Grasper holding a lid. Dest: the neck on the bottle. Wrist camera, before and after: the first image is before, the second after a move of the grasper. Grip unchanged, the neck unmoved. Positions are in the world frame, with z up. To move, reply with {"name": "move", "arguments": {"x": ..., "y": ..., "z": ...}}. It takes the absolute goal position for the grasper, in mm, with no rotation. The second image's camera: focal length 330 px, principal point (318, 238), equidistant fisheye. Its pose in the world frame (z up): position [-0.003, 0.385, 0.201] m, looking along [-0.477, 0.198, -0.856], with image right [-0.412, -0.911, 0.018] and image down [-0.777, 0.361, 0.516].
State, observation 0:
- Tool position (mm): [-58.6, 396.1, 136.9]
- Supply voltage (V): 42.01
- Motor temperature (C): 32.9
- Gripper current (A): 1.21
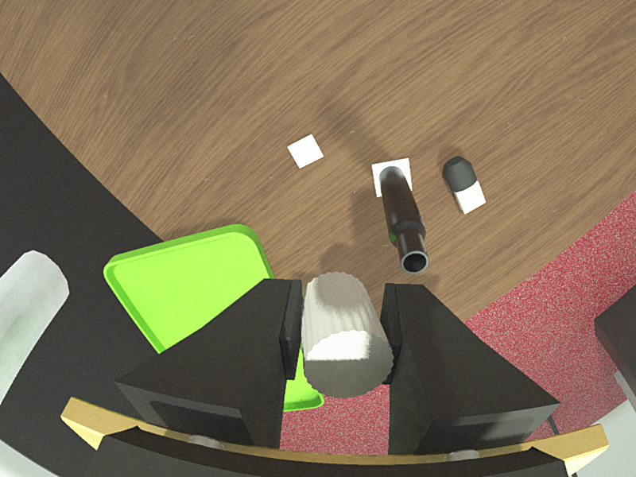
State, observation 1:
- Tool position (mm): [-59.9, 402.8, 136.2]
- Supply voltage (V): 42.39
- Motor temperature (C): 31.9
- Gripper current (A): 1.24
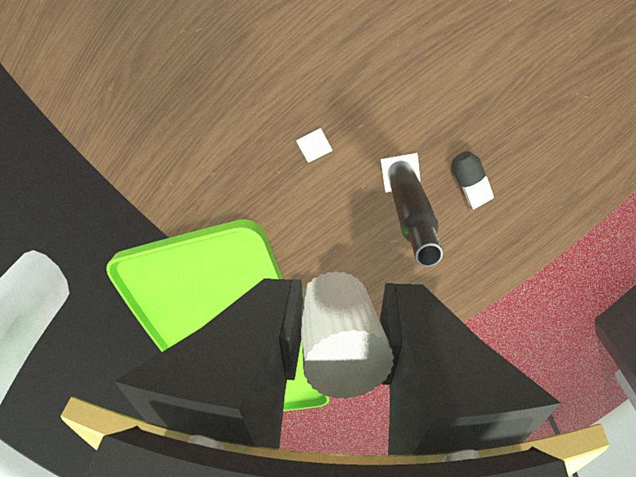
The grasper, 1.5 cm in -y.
{"name": "move", "arguments": {"x": -59.9, "y": 387.8, "z": 136.2}}
